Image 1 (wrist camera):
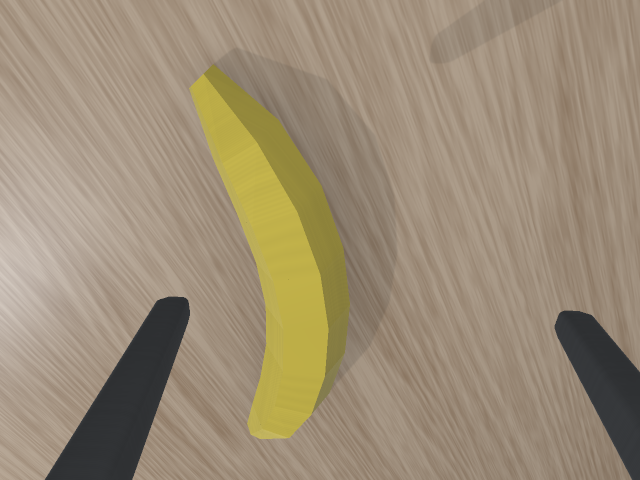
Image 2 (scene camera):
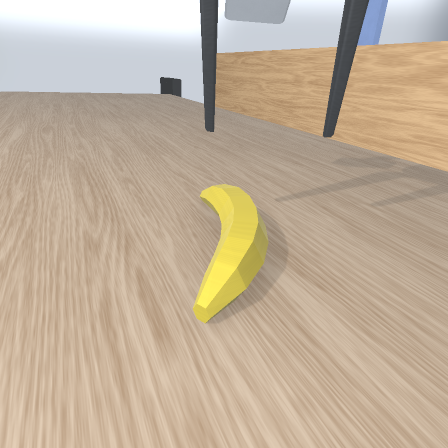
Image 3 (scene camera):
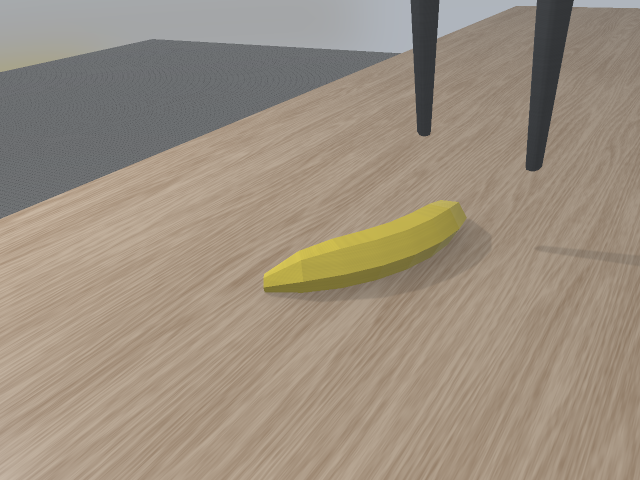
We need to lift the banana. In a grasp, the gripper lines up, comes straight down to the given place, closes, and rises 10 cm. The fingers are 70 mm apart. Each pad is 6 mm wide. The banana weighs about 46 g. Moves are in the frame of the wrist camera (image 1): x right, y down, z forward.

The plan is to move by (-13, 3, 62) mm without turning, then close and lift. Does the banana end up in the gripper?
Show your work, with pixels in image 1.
Open fingertips: (201, 288) and (422, 296)
Their height above the table: 8 mm
Way in: clear.
The fingers overlap it by 15 mm from their tips.
Width at the pads: 26 mm
Once gripped, the pads press on it head-on.
Weight: about 46 g
Center of mass: (289, 303), 6 mm horizontally from the middle of where it's gripped
The pads can hold that.
Answer: Yes.
